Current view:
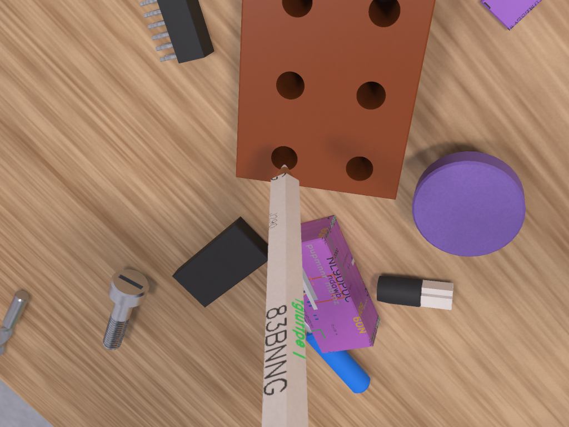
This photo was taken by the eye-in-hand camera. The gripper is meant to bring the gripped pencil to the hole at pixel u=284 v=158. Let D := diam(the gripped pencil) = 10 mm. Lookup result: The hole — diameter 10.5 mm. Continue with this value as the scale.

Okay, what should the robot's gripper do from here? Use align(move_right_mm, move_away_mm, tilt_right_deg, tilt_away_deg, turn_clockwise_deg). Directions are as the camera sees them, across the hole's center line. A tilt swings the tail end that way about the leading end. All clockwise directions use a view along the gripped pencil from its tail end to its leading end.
align(-1.0, 13.9, -10, -2, 0)

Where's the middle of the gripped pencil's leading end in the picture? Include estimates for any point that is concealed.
(284, 165)

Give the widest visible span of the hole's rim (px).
27 px

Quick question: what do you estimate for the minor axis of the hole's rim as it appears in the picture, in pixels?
24 px

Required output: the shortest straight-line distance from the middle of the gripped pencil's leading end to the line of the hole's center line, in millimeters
14 mm
